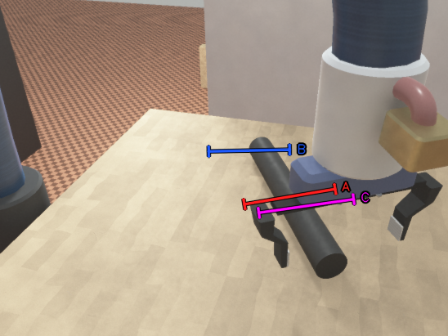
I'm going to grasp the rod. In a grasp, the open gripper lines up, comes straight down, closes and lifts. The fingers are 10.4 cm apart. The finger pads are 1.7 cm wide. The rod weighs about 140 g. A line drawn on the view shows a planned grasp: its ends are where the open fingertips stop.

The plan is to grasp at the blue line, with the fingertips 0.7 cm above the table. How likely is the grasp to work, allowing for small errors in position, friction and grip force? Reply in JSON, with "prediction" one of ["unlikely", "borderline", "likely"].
{"prediction": "unlikely"}
